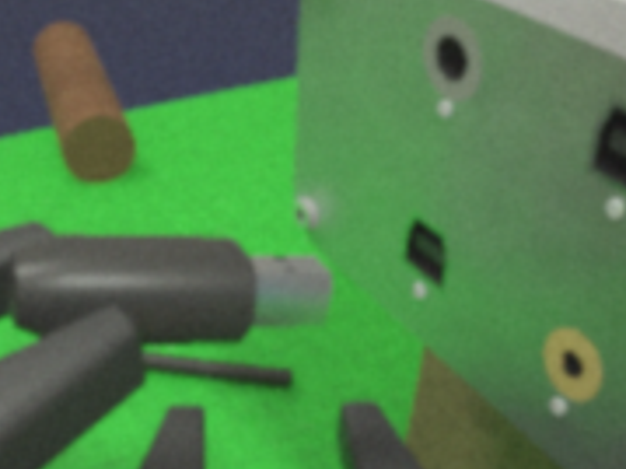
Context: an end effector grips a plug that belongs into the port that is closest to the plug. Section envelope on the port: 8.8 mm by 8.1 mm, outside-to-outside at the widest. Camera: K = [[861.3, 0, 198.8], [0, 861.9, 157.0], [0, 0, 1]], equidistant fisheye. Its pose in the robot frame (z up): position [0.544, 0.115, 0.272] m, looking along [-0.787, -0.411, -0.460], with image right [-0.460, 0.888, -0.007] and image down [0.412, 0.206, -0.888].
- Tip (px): (318,287)
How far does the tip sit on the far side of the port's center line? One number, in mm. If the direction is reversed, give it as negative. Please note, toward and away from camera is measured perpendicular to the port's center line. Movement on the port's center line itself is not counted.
+4.9
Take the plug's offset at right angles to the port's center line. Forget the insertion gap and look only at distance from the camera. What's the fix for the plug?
Move it toward the camera.
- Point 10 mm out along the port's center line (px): (369,270)
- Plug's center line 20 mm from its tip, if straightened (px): (186,330)
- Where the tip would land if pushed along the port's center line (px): (407,256)
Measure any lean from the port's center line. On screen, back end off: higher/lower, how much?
Higher, 15.4°
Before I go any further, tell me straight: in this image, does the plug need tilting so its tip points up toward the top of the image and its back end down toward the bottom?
Yes
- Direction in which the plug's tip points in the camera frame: [0.95, 0.04, 0.32]
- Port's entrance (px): (426,251)
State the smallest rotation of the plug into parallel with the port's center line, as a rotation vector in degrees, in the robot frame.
[6, 9, 11]
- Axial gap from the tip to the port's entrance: 15.6 mm
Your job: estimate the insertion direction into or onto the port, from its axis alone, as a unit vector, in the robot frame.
[-0.81, 0.59, 0.00]
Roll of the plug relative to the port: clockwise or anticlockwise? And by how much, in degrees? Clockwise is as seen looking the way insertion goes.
5.7 deg anticlockwise
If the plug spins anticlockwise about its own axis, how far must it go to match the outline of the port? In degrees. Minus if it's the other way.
-5.7
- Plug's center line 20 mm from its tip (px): (178,289)
